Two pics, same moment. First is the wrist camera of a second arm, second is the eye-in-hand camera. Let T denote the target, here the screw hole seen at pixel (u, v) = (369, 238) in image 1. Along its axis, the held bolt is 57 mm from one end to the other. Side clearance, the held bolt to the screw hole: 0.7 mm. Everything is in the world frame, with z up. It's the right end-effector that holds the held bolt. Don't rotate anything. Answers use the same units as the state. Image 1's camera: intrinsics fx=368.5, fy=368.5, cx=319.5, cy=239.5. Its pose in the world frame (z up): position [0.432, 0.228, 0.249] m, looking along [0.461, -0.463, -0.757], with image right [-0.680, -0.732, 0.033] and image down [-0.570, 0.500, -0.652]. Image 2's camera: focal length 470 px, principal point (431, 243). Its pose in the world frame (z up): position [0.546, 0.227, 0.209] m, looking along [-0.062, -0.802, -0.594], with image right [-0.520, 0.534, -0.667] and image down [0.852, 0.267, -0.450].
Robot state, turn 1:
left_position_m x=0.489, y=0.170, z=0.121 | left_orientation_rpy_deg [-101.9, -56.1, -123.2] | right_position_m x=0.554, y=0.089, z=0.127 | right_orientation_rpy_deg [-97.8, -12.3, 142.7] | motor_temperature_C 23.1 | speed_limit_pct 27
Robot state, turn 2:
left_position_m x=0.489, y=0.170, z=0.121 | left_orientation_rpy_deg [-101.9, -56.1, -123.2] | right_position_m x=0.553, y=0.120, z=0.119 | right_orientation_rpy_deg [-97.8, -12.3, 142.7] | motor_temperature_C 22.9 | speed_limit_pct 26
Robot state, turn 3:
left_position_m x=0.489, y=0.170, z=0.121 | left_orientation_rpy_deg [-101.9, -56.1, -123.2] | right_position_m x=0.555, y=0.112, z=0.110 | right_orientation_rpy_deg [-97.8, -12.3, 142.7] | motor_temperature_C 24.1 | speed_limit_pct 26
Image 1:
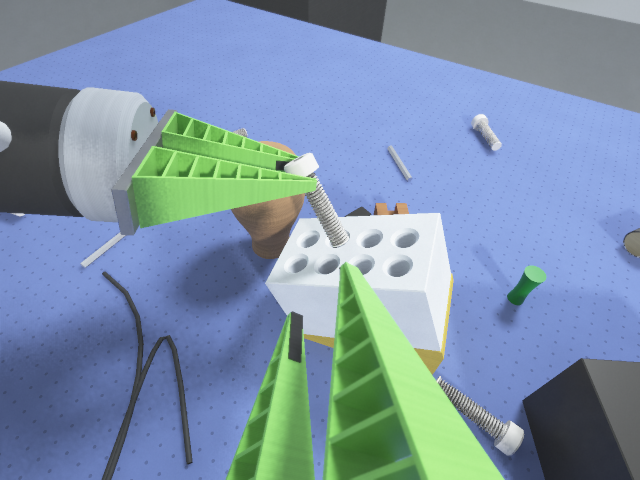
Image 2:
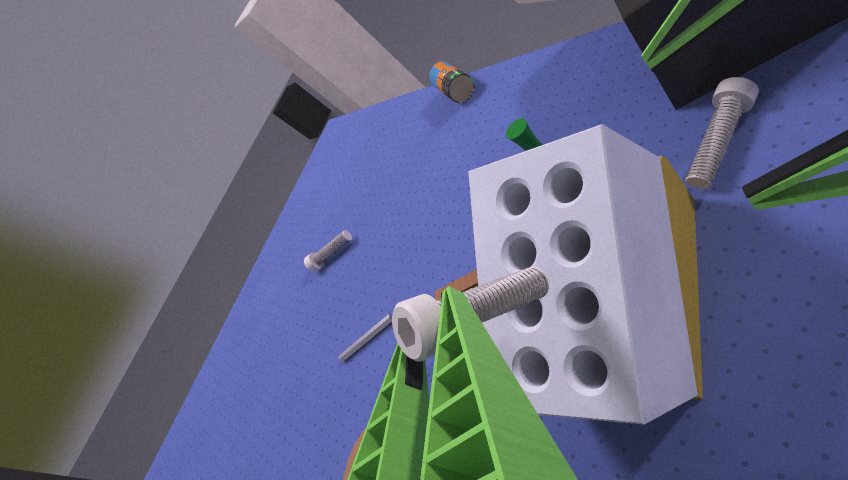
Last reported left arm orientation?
[-101.9, -56.1, -123.2]
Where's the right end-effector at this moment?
x=0.555, y=0.112, z=0.110
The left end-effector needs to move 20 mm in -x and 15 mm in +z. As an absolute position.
x=0.469, y=0.170, z=0.136
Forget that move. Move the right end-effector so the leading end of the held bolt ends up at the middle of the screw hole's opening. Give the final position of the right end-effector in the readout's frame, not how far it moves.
x=0.547, y=0.093, z=0.106
